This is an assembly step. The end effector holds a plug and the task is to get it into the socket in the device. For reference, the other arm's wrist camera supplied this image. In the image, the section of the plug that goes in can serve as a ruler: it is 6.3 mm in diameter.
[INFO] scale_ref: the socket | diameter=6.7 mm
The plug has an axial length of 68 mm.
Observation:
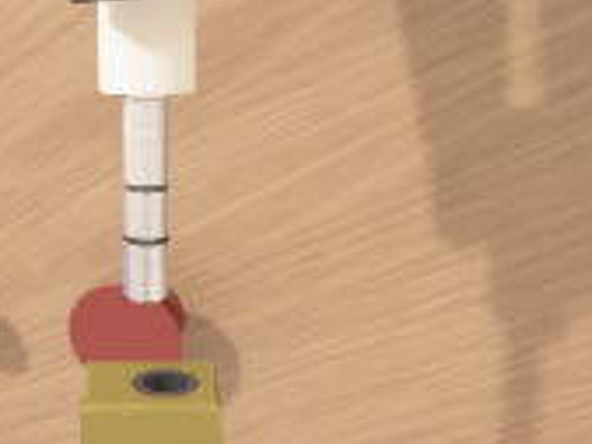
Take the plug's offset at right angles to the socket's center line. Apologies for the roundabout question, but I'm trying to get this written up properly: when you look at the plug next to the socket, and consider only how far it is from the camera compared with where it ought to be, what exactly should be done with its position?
Move it closer to the camera
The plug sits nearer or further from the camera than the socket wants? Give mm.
Further, 4.8 mm.
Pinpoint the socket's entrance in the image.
(165, 382)
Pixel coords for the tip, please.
(146, 299)
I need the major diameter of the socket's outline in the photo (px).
46 px
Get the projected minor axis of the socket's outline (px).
19 px
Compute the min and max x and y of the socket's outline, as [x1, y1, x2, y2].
[142, 373, 188, 392]
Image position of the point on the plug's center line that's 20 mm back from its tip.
(146, 163)
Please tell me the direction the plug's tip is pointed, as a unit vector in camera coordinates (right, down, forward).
[0.00, 0.94, 0.34]
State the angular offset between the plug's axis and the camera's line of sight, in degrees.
71 degrees
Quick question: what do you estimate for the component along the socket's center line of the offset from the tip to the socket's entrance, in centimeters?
1.11 cm
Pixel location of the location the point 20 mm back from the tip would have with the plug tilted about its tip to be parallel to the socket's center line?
(146, 163)
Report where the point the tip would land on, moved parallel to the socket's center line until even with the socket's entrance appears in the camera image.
(146, 369)
